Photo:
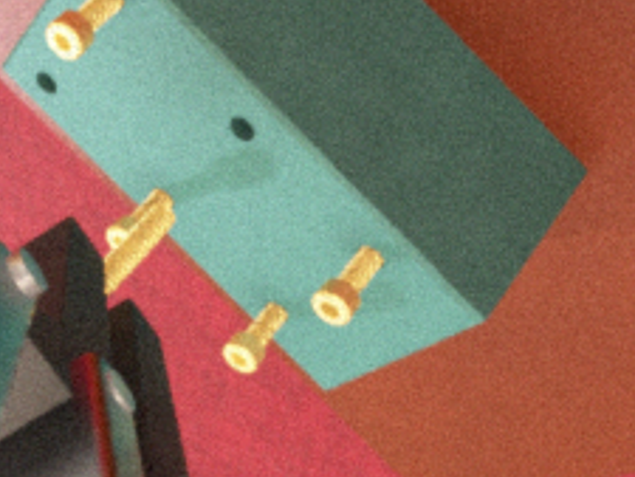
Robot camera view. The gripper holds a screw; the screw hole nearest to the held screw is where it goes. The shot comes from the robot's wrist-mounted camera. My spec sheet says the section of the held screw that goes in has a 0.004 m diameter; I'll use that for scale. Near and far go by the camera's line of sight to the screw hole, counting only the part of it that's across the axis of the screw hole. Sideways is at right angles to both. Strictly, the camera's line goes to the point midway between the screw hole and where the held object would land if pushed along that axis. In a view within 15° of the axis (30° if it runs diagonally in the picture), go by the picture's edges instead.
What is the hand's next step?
It's lined up and straight, so push it straight in.
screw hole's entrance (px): [242, 129]
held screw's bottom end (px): [164, 213]
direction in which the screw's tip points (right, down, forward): [0.60, -0.66, 0.45]

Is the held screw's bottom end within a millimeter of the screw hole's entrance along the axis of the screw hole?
no
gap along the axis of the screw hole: 20.6 mm
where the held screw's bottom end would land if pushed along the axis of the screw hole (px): [242, 129]
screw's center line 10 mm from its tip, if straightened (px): [124, 258]
